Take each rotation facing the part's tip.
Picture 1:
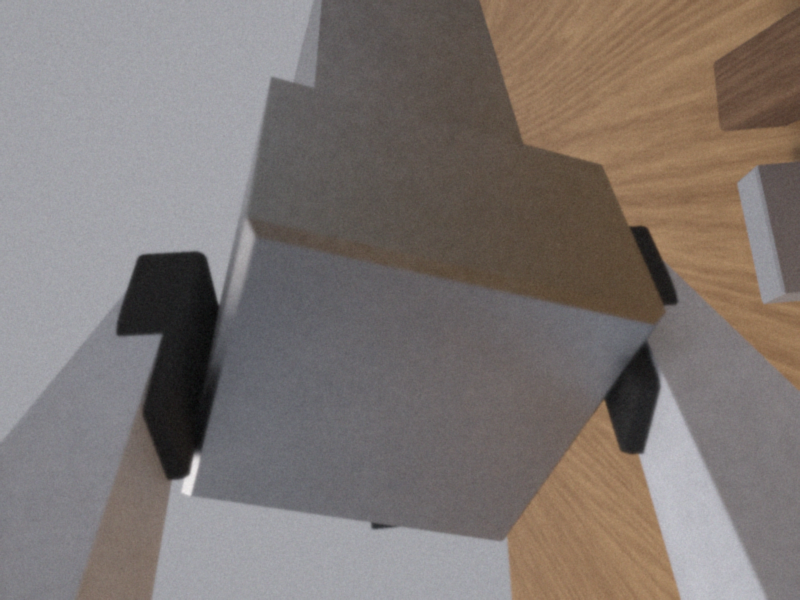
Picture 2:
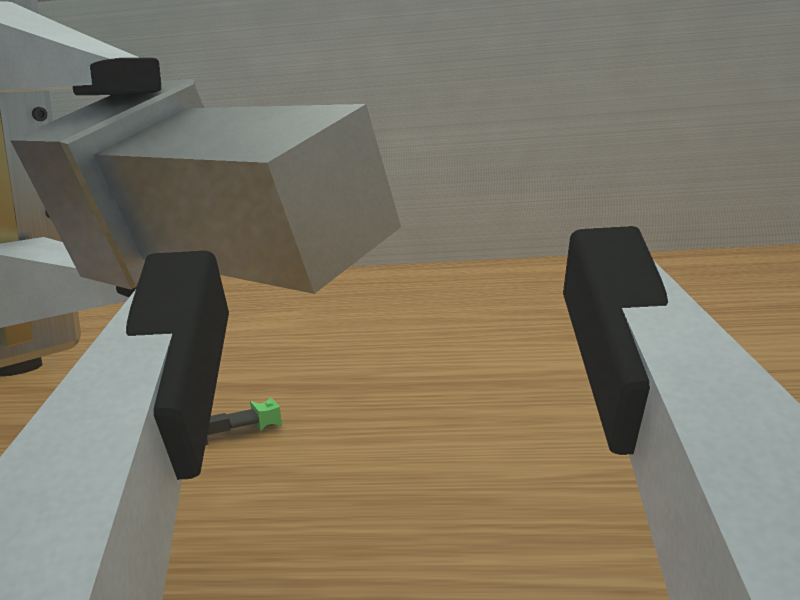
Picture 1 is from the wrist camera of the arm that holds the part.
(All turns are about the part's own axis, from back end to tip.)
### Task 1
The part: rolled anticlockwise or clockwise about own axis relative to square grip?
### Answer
Anticlockwise
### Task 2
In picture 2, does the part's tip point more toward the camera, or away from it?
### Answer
Toward
